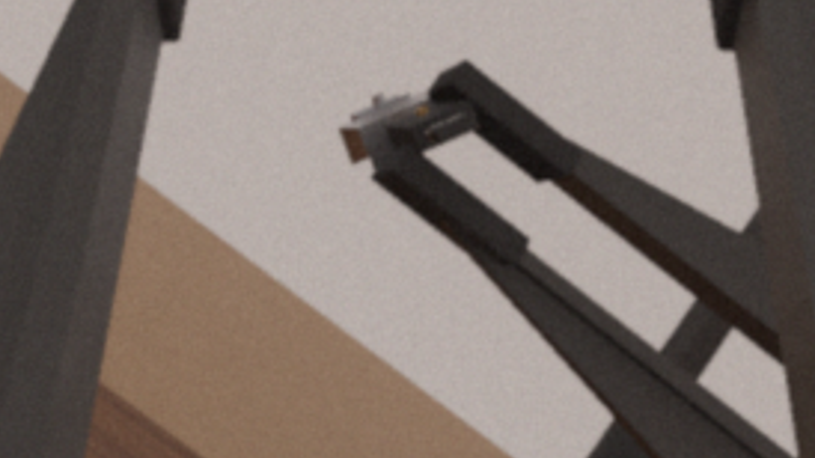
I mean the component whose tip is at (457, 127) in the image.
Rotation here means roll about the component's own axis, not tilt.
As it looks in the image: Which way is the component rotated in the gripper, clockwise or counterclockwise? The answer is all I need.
Clockwise
